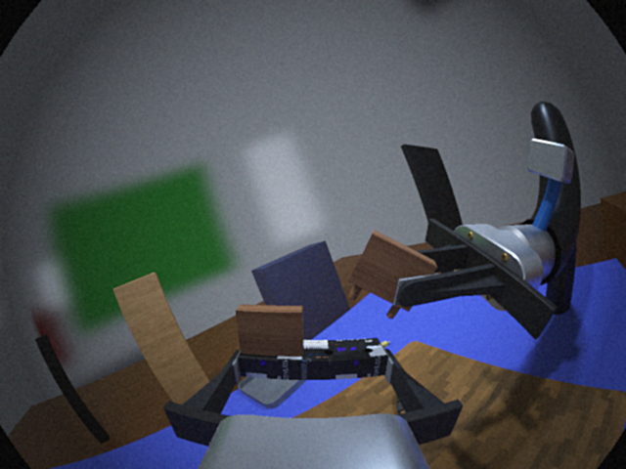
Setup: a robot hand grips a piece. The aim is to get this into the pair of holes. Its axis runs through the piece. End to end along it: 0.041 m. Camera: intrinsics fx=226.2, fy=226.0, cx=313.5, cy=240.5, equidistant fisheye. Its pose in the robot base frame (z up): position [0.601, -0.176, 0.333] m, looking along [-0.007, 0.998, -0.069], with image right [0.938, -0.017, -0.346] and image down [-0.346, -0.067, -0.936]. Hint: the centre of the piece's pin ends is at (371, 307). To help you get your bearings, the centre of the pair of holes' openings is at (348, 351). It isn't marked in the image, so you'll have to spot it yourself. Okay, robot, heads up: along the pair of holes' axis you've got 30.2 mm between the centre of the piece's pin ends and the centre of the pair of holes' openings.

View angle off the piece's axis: 62°
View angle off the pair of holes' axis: 58°
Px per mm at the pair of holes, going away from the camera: 0.8
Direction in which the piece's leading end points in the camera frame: [-0.36, 0.87, 0.34]
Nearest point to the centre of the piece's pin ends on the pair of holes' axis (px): (351, 307)
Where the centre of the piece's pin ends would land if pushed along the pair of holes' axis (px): (367, 351)

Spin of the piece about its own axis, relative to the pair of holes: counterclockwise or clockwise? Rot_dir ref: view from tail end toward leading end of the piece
Clockwise

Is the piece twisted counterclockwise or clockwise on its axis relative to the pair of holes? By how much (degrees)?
Clockwise, 19°

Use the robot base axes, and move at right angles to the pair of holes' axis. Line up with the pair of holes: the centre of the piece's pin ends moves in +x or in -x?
-x

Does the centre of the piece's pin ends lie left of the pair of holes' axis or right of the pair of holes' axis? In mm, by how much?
Right, 12 mm

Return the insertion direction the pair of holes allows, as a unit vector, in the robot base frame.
[-0.34, 0.00, -0.94]

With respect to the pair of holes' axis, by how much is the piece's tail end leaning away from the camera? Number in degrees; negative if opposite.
-12

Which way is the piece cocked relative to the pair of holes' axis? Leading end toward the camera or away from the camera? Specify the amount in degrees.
Away, 12°

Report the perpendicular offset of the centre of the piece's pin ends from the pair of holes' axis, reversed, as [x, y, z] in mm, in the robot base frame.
[-11.0, 1.0, 4.0]

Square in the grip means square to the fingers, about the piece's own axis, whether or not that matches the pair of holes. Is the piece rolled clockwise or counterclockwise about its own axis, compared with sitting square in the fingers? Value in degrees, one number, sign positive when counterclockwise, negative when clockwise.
-30
